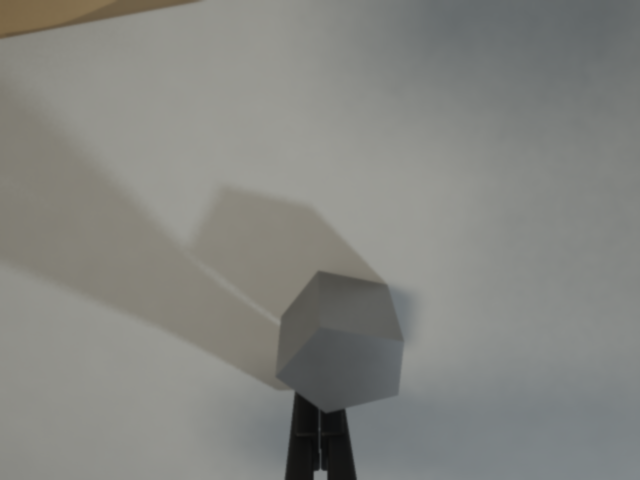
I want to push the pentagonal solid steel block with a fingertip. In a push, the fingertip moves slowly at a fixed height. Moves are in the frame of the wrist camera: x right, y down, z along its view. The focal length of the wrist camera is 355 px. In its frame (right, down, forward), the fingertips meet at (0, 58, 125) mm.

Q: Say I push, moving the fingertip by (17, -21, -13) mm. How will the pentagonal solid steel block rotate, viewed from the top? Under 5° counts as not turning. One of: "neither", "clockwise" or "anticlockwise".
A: anticlockwise
